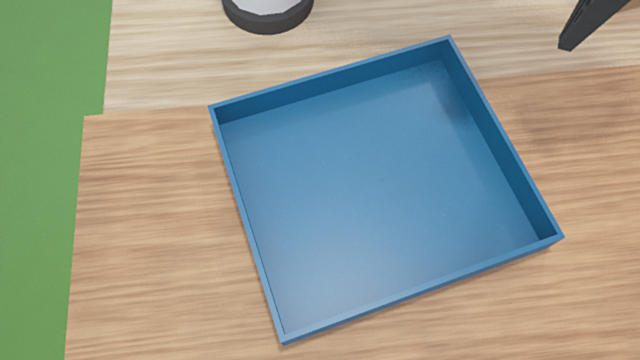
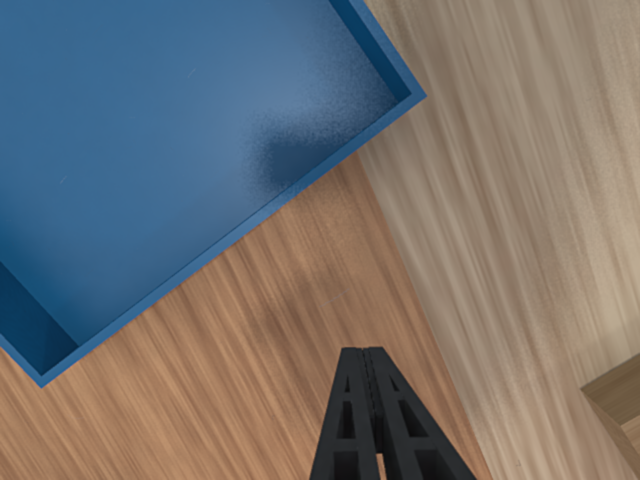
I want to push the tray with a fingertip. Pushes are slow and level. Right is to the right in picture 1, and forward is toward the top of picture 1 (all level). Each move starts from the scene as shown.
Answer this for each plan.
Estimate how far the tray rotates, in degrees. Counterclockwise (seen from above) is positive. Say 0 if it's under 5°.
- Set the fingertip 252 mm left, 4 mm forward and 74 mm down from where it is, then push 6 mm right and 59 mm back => 15
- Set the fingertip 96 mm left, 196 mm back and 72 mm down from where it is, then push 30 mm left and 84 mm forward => 0
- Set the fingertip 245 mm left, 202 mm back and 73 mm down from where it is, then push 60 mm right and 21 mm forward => 9
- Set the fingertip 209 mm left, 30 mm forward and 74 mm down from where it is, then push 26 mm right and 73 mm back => 9
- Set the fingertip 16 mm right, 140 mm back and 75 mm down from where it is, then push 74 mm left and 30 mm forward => 0
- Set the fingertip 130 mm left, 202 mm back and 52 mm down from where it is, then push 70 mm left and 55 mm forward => -24
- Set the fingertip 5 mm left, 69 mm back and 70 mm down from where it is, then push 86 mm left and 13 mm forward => 8
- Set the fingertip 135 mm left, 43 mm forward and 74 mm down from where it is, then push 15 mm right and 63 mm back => -9
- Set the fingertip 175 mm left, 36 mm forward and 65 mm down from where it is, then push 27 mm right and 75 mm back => 0
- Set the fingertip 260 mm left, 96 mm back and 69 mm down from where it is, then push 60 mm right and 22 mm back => 13
